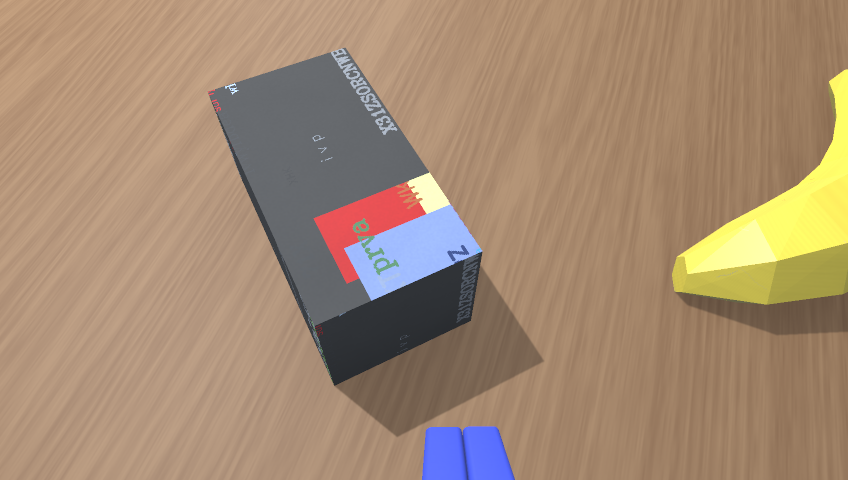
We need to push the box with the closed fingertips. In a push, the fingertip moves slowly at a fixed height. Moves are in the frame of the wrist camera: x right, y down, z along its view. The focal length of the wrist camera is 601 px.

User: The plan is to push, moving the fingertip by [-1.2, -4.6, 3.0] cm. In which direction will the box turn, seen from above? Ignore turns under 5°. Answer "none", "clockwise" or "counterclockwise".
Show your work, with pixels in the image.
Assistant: The push goes from [461, 462] to [410, 252].
In the image, it goes mostly up.
The center of mass is at [340, 207]. Projected to the push's height, it's at [337, 193].
The push's line passes right of the center of mass.
Pushing up, right of the center of mass, turns it counterclockwise.
Answer: counterclockwise
